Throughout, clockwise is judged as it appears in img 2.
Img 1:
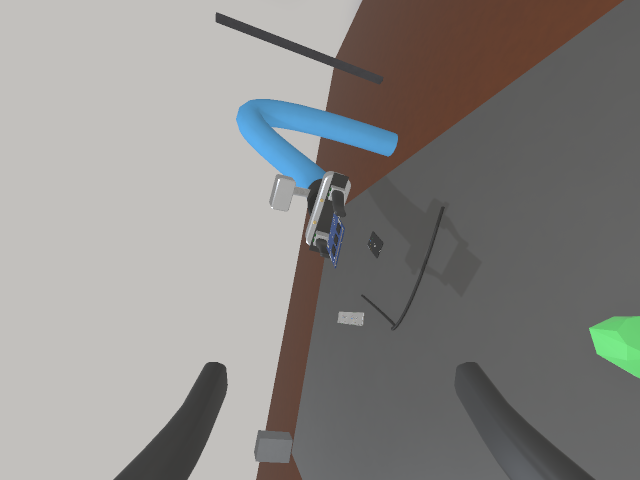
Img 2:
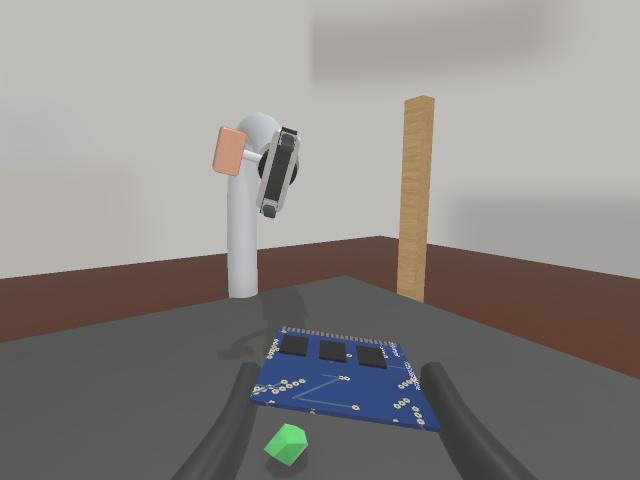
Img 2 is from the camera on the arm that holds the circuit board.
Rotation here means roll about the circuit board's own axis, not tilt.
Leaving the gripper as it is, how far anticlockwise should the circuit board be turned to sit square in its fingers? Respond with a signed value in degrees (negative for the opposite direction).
8

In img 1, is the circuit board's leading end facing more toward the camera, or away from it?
toward
